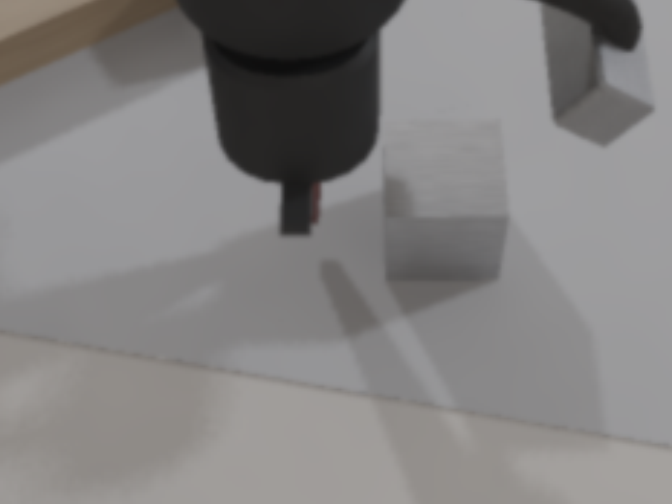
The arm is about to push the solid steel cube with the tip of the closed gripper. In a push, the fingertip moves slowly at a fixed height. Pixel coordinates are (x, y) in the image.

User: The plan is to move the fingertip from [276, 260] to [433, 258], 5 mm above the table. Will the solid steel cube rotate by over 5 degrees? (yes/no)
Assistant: yes
